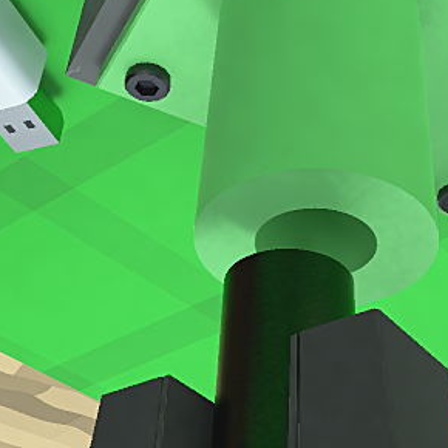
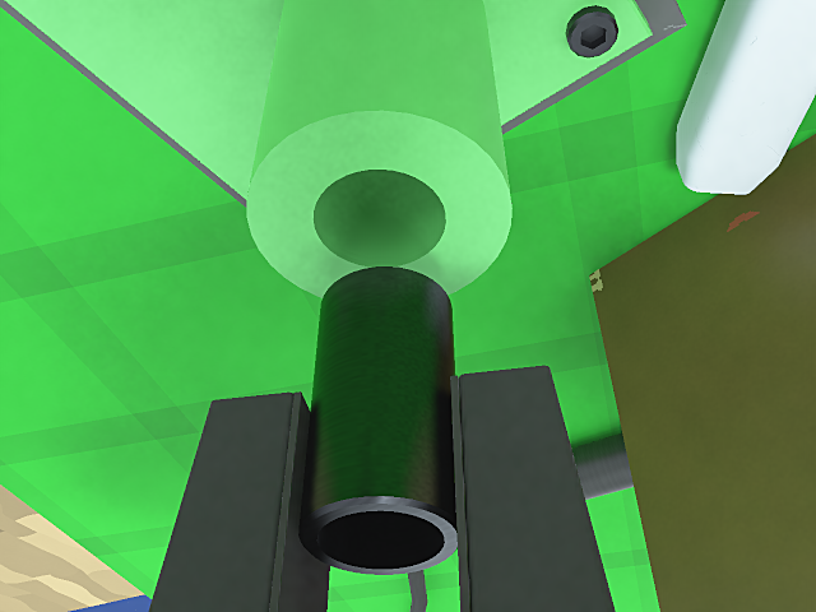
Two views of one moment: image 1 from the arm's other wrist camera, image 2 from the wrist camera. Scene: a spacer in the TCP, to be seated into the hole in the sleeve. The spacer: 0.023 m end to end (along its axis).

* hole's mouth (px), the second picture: (379, 221)
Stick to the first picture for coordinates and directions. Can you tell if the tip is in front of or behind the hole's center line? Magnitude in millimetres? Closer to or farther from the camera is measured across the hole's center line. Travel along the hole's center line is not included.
in front, 4 mm
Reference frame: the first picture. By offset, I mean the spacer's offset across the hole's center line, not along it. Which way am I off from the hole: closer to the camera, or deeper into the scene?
Closer to the camera.
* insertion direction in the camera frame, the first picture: [0.03, -0.72, 0.69]
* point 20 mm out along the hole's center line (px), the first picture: (312, 437)
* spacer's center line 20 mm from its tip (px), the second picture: (381, 510)
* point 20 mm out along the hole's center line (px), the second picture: (375, 396)
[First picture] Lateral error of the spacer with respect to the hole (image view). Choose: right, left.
Left
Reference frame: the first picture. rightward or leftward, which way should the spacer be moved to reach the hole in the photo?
rightward
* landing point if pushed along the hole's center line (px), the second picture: (387, 256)
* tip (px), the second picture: (386, 313)
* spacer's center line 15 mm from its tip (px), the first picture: (285, 443)
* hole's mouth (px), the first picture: (315, 245)
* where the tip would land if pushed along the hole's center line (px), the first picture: (291, 220)
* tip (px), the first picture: (289, 285)
